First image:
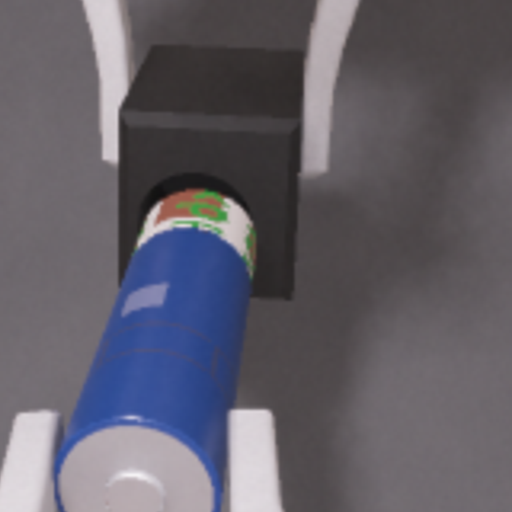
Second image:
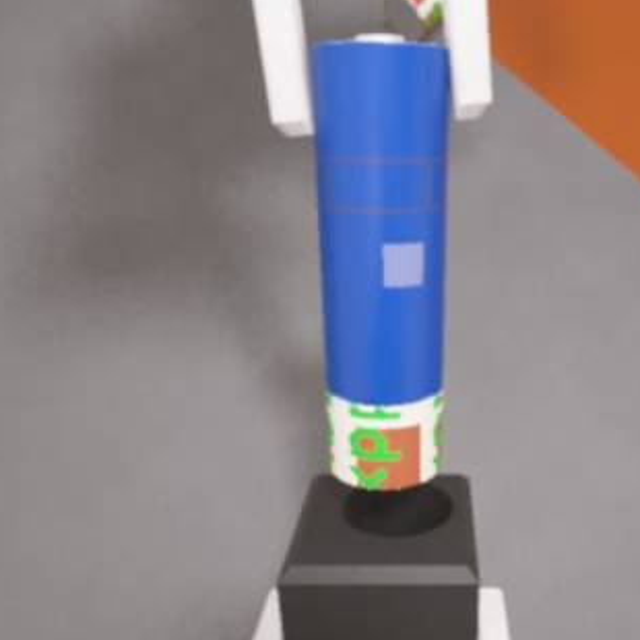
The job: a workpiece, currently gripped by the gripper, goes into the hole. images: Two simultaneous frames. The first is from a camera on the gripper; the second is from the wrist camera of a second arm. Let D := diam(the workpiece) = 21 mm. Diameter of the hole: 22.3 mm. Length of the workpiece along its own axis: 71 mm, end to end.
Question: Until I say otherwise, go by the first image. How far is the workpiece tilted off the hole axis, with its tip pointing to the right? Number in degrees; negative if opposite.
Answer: 1

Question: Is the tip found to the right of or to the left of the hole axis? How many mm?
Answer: Right, 1.5 mm

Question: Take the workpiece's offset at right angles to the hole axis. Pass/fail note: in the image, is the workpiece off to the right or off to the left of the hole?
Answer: Off to the right
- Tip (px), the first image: (199, 242)
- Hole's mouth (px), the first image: (194, 226)
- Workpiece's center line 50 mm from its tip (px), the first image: (159, 399)
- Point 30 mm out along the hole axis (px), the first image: (176, 302)
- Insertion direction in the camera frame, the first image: [0.10, -0.33, 0.94]
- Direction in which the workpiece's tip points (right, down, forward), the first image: [0.12, -0.33, 0.94]
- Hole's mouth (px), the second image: (397, 506)
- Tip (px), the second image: (385, 463)
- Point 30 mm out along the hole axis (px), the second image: (393, 362)
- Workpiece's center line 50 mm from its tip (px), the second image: (382, 186)
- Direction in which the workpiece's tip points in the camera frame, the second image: [-0.01, 0.92, 0.39]
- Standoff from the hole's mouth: 10.4 mm
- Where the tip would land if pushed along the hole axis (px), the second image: (387, 510)
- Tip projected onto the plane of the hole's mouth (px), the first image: (204, 218)
